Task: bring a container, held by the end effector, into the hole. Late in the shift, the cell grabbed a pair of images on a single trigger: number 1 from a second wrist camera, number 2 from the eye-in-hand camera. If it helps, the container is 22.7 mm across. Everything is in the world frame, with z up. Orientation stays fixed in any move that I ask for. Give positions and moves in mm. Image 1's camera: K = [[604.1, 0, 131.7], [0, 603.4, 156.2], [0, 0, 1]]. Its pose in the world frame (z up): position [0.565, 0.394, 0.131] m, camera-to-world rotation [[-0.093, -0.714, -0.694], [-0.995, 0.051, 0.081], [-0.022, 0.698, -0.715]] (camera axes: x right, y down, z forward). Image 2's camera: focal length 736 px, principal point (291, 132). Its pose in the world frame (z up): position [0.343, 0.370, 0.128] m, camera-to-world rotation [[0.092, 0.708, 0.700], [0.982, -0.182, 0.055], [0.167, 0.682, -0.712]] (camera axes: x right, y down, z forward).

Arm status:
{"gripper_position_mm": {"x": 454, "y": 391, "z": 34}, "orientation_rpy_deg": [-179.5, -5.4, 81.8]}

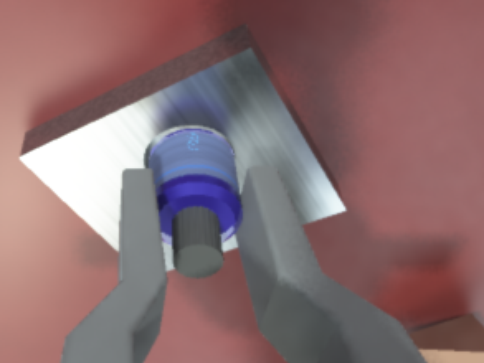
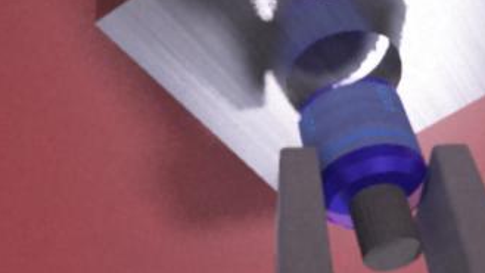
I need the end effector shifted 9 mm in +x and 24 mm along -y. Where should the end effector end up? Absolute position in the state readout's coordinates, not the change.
{"x": 463, "y": 367, "z": 34}
